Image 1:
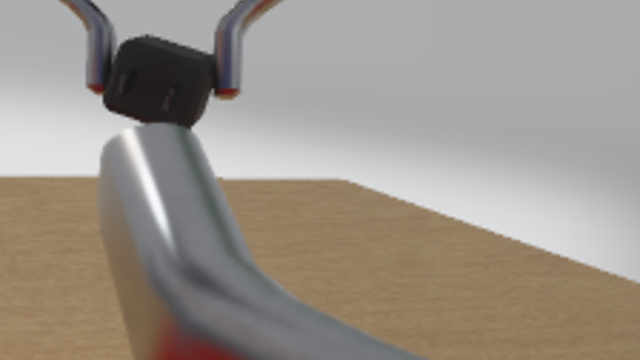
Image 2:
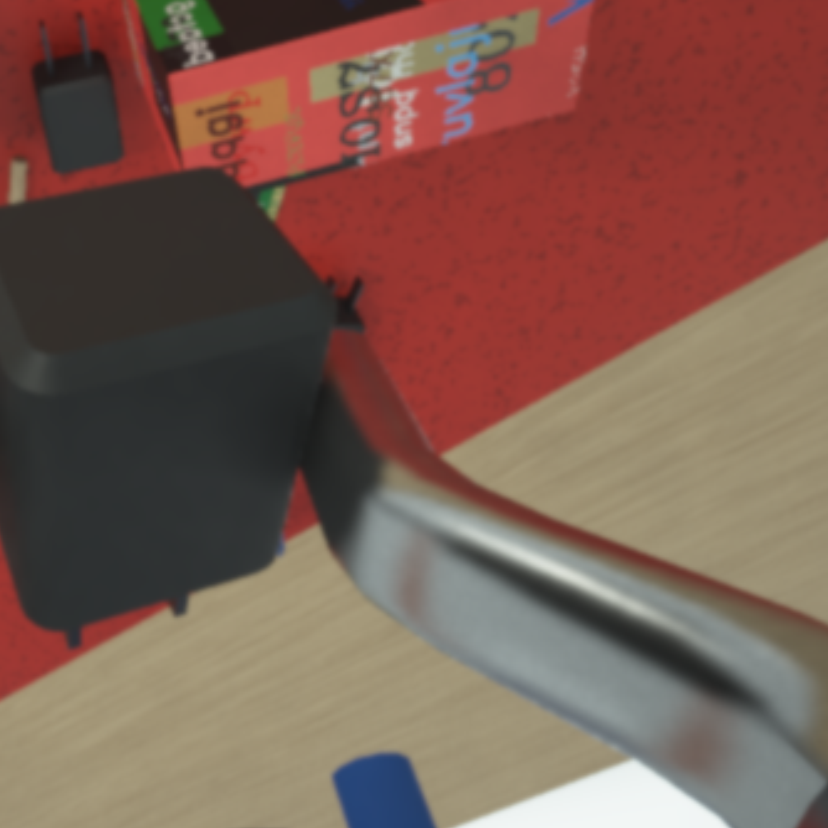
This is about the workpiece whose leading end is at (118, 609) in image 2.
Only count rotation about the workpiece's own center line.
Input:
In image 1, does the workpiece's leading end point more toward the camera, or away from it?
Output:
Toward

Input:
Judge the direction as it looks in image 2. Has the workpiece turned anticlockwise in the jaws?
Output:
Yes

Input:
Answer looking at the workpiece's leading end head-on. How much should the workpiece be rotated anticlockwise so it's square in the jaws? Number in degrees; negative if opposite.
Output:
17

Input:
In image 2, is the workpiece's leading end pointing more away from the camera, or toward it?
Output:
Away

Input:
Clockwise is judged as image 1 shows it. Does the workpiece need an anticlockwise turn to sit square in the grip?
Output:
Yes

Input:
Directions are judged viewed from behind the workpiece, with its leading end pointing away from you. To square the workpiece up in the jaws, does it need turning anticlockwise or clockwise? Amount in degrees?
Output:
17 degrees clockwise
